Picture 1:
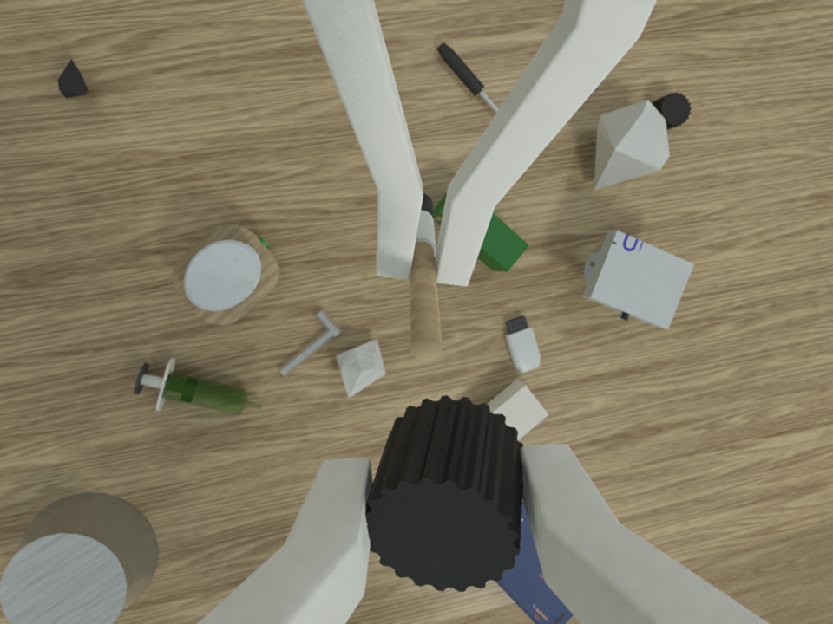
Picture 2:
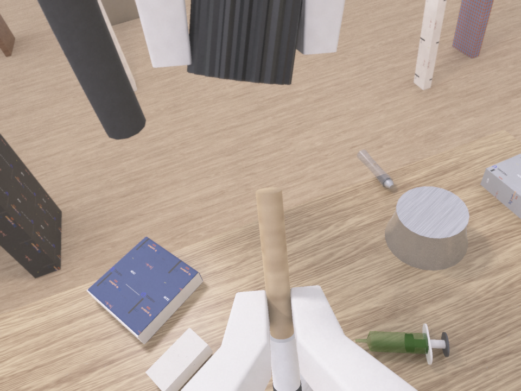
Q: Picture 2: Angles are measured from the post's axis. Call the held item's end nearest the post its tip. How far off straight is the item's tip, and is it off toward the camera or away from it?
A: 4.6°, away from the camera
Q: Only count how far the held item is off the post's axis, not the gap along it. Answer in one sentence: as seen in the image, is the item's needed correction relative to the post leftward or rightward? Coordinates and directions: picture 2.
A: Its needed correction is rightward.
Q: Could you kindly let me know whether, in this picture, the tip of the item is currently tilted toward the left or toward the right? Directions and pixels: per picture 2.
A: The tip is tilted toward the left.
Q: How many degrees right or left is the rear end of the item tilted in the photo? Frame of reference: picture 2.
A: 12.2° right.
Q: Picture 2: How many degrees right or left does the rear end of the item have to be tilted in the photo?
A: 12.2° left.
